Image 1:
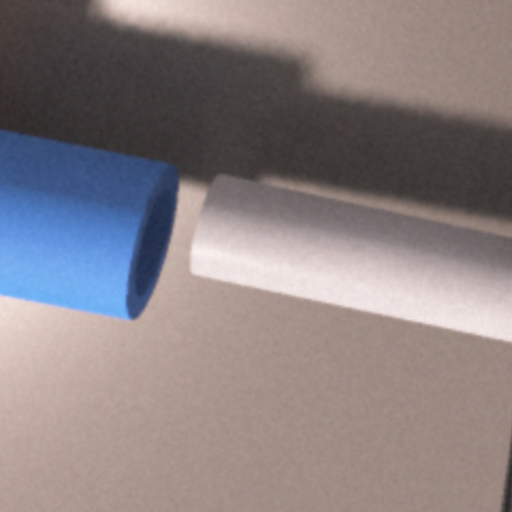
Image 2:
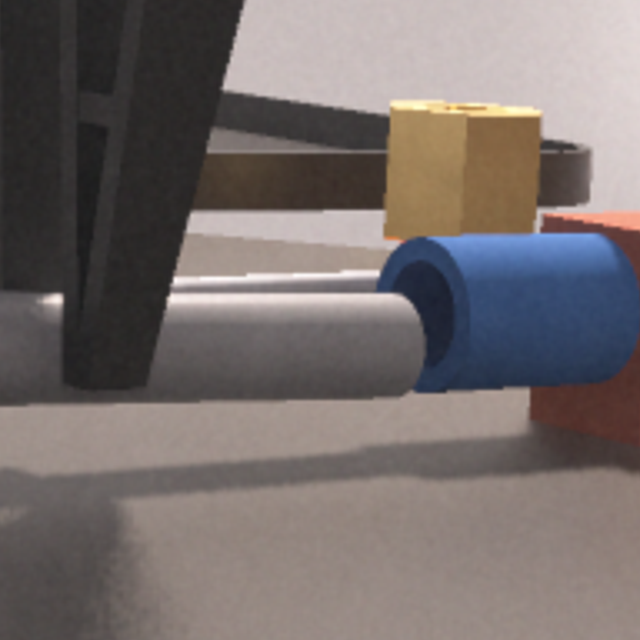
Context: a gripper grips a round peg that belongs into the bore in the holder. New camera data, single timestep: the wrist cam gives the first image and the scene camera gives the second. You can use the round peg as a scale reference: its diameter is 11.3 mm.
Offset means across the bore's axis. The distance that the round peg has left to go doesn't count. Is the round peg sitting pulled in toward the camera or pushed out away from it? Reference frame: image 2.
Pulled in toward the camera, 1.0 mm.
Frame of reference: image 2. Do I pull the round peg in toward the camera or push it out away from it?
Push it out away from the camera, 1.0 mm.
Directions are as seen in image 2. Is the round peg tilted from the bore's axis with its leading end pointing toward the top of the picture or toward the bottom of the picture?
down
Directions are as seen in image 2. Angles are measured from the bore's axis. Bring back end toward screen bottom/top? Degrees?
Toward screen bottom, 2°
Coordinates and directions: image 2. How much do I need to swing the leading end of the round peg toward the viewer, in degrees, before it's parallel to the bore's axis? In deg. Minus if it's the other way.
0
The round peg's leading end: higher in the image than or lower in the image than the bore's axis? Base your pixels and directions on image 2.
lower
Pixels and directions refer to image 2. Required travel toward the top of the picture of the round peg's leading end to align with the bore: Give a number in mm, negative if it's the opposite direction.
+3.2
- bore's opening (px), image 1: (154, 241)
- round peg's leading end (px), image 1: (207, 223)
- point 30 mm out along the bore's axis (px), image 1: (424, 293)
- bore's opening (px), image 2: (421, 315)
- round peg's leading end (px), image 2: (392, 346)
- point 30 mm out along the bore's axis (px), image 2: (192, 324)
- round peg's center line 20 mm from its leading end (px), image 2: (240, 347)
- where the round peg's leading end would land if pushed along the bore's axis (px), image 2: (428, 344)
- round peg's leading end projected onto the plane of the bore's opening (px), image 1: (164, 215)
